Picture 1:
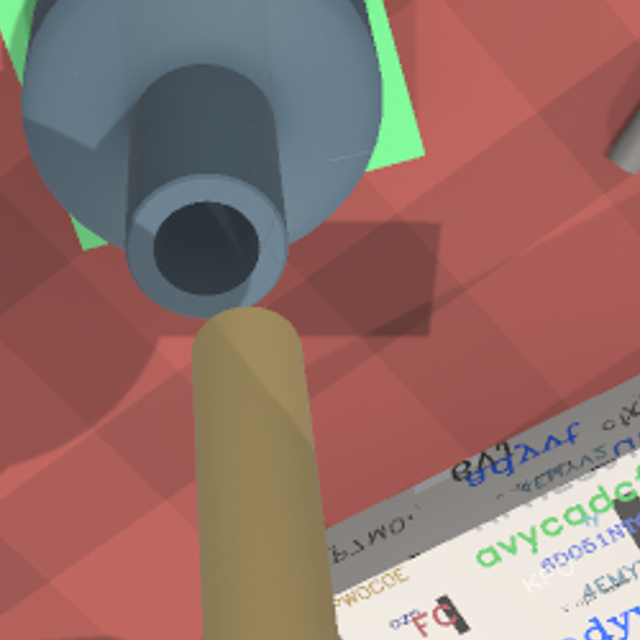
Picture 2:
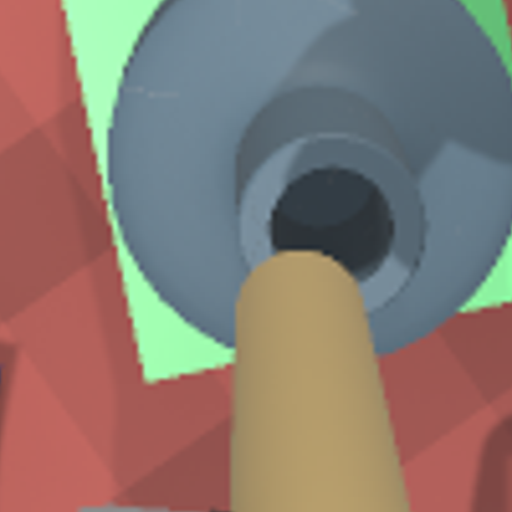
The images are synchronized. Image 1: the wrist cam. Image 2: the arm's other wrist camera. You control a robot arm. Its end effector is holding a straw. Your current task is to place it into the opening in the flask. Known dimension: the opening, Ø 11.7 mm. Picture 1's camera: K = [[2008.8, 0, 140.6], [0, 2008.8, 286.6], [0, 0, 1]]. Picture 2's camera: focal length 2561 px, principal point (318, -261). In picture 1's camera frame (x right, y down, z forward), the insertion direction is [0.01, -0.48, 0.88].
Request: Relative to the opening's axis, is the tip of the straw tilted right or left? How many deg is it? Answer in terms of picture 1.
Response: Left, 1°

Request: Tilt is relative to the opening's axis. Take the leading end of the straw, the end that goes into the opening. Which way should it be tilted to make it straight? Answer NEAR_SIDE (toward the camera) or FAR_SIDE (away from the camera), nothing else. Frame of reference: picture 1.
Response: FAR_SIDE

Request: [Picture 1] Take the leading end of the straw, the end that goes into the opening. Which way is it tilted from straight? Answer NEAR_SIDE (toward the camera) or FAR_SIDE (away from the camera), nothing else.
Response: NEAR_SIDE

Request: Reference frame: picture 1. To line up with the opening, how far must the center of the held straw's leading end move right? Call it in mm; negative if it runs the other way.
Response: -4

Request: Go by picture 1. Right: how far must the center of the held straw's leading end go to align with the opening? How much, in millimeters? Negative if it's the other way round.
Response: -4

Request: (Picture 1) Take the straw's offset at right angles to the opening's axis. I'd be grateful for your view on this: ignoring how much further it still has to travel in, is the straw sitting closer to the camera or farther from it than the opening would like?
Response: closer

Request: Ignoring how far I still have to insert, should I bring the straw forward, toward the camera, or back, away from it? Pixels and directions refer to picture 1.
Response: I should bring it back.
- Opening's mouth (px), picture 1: (206, 249)
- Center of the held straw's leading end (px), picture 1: (246, 353)
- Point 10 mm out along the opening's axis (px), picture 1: (207, 293)
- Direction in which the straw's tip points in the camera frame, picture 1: [0.00, -0.51, 0.86]
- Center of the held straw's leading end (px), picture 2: (300, 315)
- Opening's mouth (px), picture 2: (331, 229)
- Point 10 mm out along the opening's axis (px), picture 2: (336, 251)
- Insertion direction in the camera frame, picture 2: [-0.04, -0.01, 1.00]
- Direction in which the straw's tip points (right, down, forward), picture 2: [-0.03, 0.03, 1.00]
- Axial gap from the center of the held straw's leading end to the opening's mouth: 26 mm
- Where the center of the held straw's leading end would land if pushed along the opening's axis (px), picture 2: (292, 249)
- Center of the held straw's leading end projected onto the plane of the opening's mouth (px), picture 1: (238, 231)
